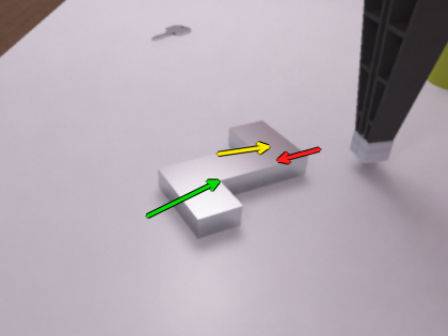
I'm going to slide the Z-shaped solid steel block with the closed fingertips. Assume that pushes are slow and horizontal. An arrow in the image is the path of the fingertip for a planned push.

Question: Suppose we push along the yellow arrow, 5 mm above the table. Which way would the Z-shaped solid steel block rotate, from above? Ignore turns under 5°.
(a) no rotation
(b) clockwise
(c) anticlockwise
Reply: b
